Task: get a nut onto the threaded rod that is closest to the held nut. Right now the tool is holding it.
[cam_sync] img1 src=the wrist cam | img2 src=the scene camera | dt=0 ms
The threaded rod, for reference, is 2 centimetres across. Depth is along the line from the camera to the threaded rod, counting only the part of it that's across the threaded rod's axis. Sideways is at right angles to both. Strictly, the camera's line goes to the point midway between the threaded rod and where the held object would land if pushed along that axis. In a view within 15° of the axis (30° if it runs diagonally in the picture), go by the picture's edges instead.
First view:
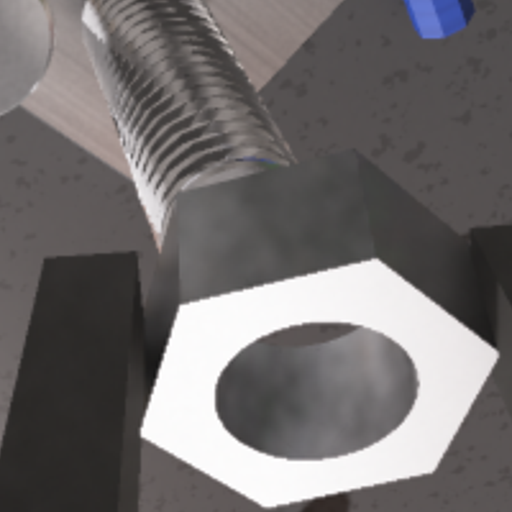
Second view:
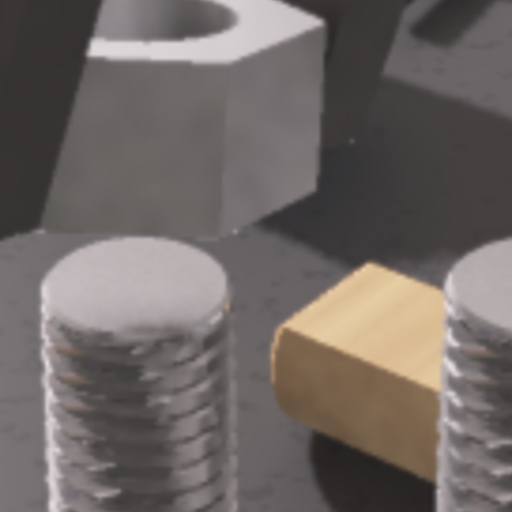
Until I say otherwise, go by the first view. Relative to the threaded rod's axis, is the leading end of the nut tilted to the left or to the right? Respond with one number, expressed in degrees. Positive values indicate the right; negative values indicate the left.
13

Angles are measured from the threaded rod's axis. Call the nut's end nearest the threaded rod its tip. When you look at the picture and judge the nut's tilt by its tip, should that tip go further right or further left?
The tip should go further left.

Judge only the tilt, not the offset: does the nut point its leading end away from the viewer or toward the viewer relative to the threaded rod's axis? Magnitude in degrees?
toward, 2 deg

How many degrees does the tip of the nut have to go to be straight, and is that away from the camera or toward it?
2°, away from the camera

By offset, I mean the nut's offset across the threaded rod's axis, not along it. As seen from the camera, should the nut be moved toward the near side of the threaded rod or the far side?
far

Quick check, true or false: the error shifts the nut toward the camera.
True
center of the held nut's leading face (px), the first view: [300, 280]
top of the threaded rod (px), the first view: [241, 233]
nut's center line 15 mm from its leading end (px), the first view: [314, 380]
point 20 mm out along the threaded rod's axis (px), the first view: [287, 334]
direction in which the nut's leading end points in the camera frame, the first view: [-0.05, -0.70, 0.71]
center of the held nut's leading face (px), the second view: [124, 183]
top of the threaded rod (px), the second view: [136, 284]
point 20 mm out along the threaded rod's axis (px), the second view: [131, 110]
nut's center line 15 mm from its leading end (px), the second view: [130, 34]
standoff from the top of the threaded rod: 14 mm
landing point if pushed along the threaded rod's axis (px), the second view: [128, 305]
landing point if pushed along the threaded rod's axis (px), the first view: [267, 213]

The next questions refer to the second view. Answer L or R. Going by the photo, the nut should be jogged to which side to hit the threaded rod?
R

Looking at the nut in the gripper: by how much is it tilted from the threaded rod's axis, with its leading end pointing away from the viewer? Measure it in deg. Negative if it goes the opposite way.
-12

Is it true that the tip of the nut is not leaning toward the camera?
No

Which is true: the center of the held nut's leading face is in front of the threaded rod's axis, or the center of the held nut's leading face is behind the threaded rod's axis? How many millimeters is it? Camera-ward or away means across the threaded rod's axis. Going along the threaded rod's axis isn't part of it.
in front, 4 mm

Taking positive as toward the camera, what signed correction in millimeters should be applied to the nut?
-4 mm
